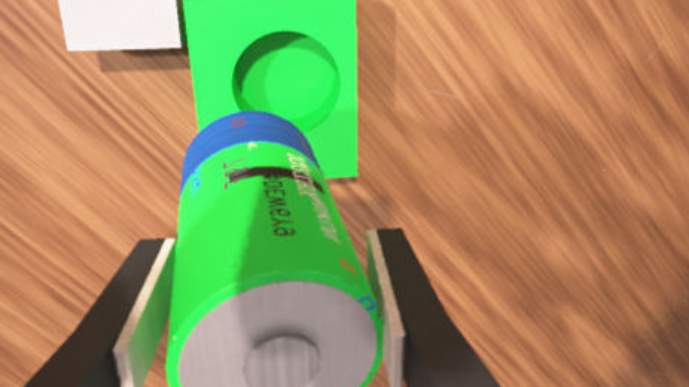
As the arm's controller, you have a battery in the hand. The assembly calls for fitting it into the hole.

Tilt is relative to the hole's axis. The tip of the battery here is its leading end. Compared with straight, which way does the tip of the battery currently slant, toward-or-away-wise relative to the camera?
Toward the camera
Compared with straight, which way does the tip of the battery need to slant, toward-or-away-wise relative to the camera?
Away from the camera
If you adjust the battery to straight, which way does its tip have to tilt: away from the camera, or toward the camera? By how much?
Away from the camera, 4 degrees
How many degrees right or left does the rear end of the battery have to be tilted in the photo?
7° left.
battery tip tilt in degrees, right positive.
-7
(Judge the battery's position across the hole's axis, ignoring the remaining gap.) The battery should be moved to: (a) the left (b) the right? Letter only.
b
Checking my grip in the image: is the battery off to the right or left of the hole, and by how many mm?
Left, 9.6 mm
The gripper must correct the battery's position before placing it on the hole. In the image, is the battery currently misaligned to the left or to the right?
To the left
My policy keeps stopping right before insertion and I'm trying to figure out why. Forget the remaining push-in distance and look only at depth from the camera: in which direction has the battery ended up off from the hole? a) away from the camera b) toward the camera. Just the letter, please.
a
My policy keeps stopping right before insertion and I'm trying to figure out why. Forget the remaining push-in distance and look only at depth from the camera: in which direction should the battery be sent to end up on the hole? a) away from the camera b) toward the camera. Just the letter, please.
b
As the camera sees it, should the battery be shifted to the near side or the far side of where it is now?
the near side
